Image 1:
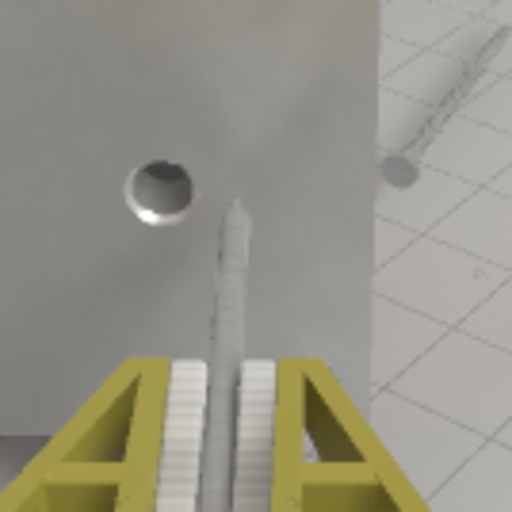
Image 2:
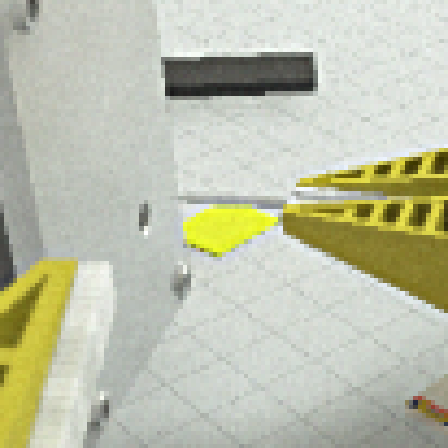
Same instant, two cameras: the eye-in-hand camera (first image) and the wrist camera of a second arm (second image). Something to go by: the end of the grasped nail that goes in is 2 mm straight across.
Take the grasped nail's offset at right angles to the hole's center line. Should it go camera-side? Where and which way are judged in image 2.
Yes.
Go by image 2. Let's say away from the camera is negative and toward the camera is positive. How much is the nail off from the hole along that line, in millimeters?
-4.1 mm
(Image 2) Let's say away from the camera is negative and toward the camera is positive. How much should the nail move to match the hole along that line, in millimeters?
+4.1 mm
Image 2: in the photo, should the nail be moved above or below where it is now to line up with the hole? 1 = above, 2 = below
2
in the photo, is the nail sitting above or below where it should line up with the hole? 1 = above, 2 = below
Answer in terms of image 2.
1
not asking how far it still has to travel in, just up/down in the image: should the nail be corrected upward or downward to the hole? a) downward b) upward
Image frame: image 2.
a
